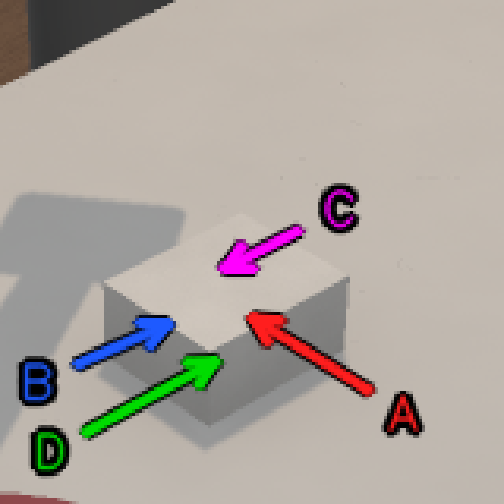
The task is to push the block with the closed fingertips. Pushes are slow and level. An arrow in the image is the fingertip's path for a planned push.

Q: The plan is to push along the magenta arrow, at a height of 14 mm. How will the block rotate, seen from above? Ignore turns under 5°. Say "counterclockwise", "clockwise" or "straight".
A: counterclockwise

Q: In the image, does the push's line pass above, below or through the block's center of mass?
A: Above it

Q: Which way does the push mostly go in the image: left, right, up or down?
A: left

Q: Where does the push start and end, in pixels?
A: From [298, 230] to [225, 268]
